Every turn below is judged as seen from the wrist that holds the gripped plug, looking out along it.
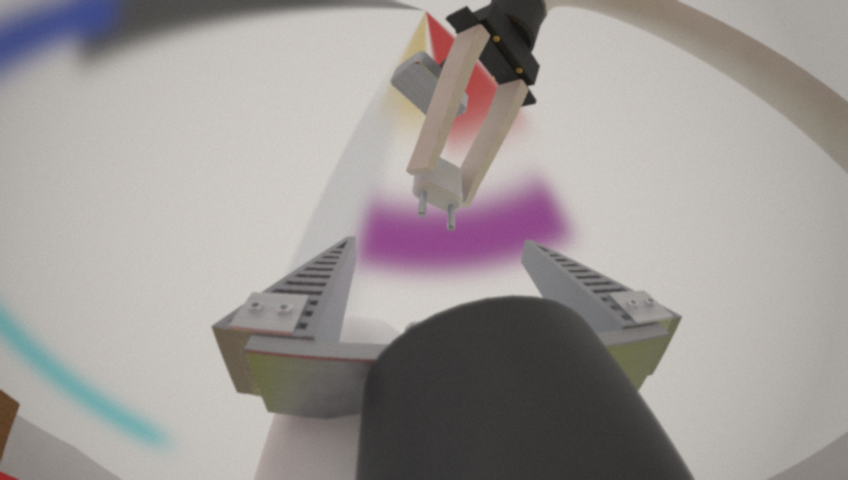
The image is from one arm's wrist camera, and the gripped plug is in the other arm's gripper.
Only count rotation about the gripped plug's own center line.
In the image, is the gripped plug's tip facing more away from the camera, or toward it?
toward
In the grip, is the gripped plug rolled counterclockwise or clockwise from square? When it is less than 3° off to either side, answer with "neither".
clockwise
